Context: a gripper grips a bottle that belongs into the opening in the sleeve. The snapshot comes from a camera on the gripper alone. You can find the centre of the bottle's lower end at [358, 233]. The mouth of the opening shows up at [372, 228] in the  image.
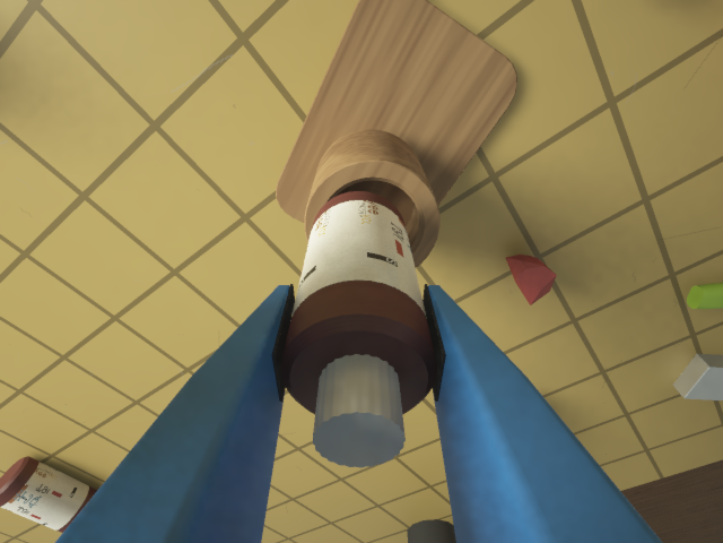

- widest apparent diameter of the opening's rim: 95 px
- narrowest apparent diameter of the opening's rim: 86 px
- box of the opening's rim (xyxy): [324, 182, 419, 268]
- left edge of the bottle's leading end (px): [319, 234]
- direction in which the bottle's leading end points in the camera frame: [0.00, -0.54, 0.84]
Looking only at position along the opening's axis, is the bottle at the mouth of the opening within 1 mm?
no
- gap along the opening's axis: 3.6 mm
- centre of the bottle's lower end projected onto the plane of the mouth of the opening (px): [358, 227]
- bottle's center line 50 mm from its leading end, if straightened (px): [358, 341]
